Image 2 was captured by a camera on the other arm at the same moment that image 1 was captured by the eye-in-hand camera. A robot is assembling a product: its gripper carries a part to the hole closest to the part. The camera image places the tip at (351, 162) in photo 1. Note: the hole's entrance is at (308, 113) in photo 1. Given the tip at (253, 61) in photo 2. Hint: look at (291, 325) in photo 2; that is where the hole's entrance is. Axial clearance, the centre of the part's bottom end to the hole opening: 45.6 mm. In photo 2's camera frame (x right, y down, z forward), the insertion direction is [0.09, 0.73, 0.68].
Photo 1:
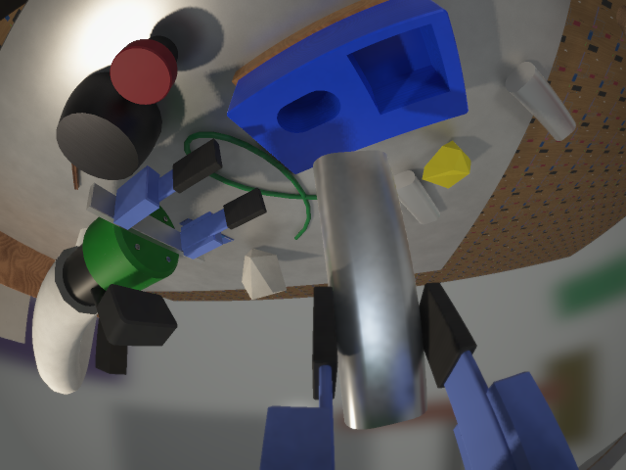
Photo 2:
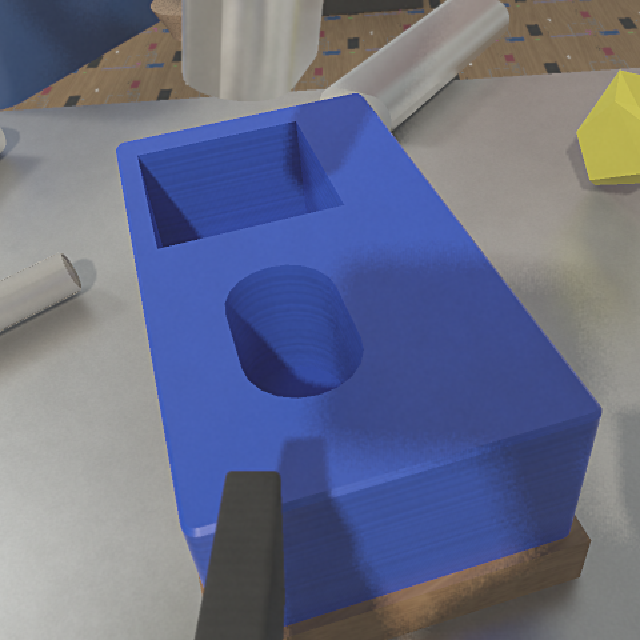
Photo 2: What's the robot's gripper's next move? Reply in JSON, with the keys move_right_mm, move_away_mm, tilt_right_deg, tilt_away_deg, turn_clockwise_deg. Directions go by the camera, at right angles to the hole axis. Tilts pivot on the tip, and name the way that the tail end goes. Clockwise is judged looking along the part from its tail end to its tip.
{"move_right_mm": -0.1, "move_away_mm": -20.0, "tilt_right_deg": -11, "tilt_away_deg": -1, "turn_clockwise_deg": -31}
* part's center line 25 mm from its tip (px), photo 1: (361, 215)
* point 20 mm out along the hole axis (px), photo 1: (308, 136)
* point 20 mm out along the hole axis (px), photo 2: (279, 244)
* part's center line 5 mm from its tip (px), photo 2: (255, 32)
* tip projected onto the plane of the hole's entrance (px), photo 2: (282, 263)
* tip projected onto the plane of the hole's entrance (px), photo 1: (341, 102)
